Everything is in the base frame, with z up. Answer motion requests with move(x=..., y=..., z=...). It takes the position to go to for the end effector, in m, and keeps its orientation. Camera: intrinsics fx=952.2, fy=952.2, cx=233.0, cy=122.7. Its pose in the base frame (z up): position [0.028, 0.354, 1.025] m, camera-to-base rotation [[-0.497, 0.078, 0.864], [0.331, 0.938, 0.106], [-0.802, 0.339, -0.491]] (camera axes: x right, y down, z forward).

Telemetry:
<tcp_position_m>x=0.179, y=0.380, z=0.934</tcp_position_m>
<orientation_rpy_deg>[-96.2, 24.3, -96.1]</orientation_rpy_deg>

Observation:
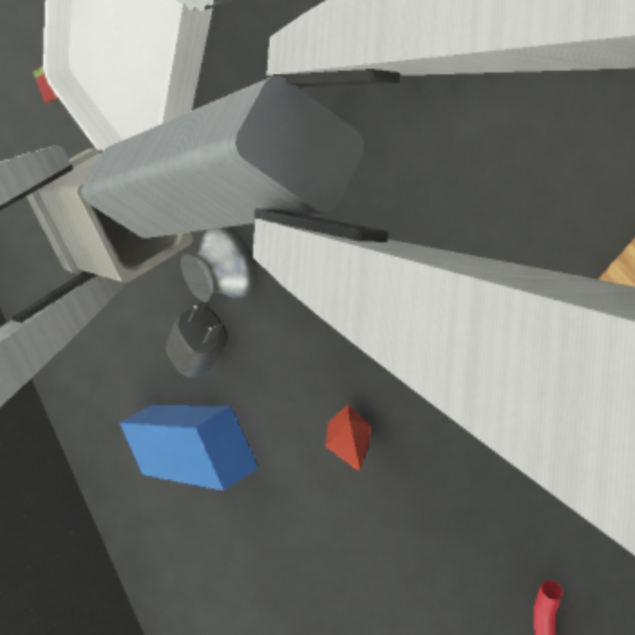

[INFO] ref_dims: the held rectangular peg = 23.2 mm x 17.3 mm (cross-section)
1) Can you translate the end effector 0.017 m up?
move(x=0.179, y=0.380, z=0.951)
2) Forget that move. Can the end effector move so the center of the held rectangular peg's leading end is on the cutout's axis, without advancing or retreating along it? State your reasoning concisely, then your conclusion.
Now at x=0.179, y=0.380, z=0.934
Move by x=0.000, y=0.007, z=-0.001
x: 0.179 + 0.000 = 0.179
y: 0.380 + 0.007 = 0.387
z: 0.934 - 0.001 = 0.933
=> move(x=0.179, y=0.387, z=0.933)
